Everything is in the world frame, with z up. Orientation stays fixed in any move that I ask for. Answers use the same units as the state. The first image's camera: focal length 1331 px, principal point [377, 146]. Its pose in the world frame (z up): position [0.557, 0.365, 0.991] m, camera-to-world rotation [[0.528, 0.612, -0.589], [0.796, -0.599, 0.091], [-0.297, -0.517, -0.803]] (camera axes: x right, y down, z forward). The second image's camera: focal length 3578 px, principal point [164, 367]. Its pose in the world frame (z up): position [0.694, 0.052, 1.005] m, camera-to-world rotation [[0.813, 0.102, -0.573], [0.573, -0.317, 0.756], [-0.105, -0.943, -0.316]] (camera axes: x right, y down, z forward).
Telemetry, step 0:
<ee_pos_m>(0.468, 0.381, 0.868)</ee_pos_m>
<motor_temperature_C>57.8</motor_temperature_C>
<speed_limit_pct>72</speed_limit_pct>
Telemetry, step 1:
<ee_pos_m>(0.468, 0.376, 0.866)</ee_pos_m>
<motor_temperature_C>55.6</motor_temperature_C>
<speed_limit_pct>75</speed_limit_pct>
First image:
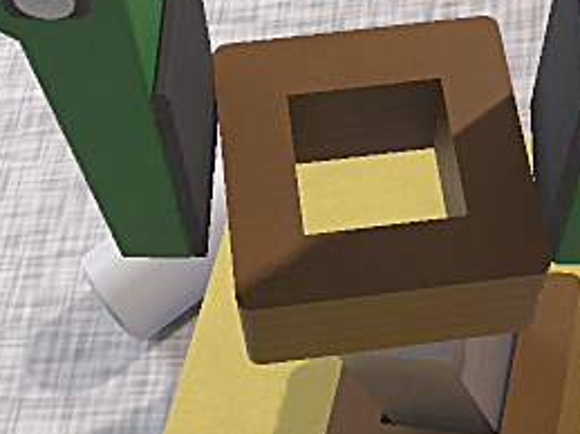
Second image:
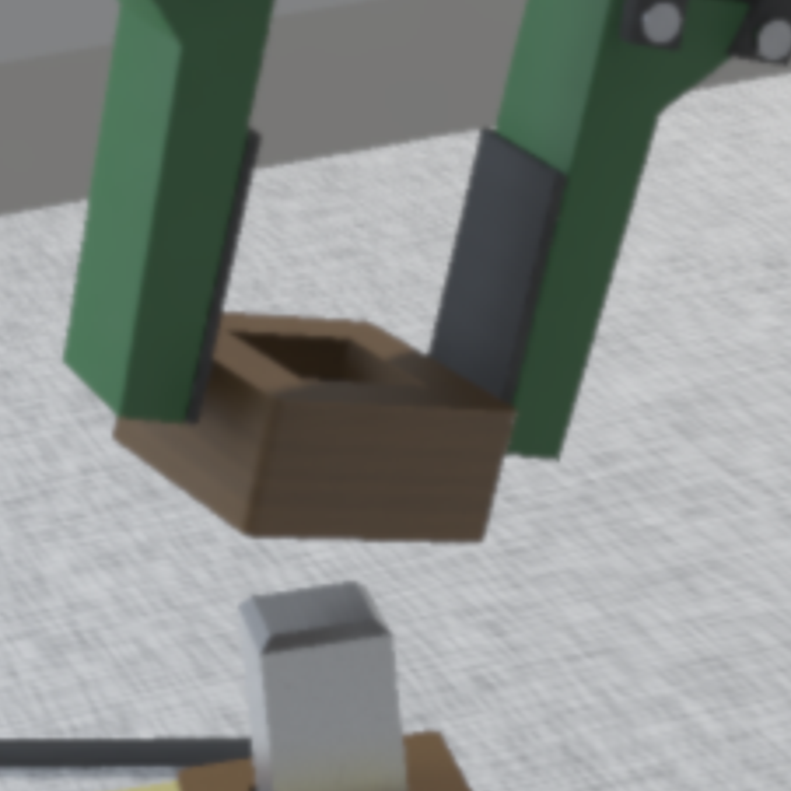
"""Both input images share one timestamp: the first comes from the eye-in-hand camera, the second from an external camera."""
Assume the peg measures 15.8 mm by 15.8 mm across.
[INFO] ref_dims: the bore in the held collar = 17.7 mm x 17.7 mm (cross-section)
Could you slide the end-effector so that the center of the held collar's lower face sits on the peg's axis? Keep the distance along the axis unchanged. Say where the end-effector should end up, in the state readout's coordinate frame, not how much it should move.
(0.471, 0.373, 0.866)
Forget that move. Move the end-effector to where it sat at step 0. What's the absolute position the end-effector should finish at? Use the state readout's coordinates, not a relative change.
(0.468, 0.381, 0.868)
